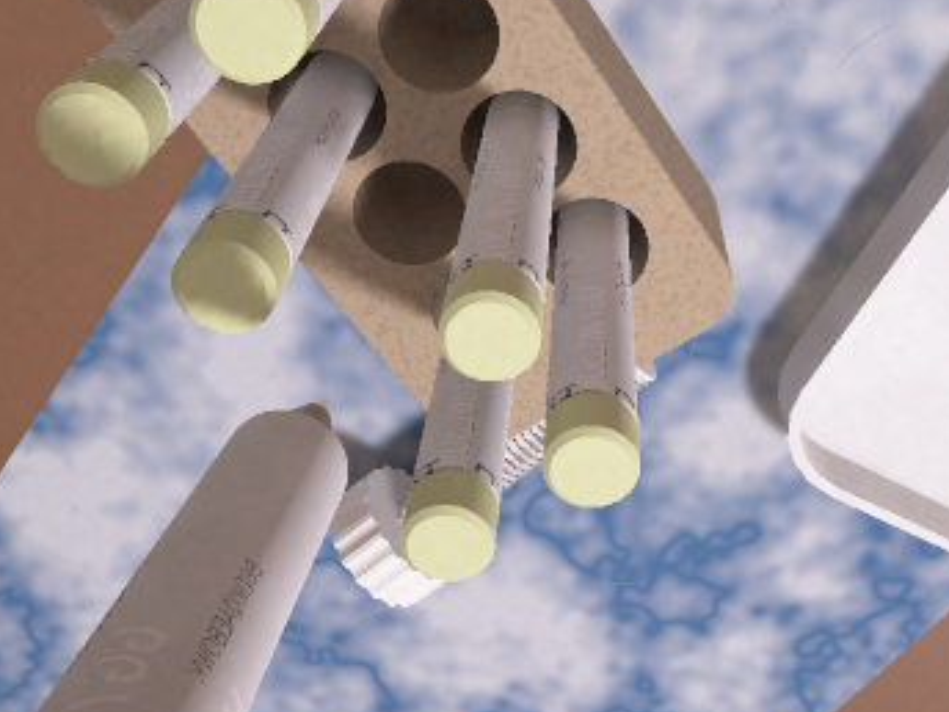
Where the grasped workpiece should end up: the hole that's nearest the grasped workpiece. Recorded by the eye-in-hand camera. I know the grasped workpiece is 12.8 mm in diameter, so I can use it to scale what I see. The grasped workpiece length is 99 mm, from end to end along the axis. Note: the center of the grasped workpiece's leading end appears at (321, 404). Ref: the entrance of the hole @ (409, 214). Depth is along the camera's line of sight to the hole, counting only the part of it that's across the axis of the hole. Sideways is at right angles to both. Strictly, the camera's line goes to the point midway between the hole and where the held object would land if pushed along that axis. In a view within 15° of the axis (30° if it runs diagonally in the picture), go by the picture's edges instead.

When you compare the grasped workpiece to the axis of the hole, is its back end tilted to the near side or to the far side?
Near side

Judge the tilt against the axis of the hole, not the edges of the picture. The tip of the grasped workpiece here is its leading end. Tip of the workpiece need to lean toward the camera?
Yes

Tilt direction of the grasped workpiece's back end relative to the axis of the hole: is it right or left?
Left

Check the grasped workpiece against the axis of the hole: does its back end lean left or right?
Left

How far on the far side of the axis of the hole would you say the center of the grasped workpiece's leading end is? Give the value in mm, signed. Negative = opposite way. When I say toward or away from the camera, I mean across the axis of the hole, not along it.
-10

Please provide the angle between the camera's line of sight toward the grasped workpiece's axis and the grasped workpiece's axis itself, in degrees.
24

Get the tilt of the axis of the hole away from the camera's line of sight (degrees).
25

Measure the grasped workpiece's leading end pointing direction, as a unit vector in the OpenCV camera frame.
[0.01, -0.27, 0.96]

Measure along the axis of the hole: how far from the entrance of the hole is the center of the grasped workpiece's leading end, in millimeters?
77 mm

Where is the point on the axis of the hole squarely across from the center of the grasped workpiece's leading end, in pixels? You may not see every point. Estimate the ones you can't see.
(324, 475)

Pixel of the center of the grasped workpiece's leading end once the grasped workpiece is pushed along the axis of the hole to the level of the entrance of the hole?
(409, 160)

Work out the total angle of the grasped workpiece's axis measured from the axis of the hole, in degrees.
11
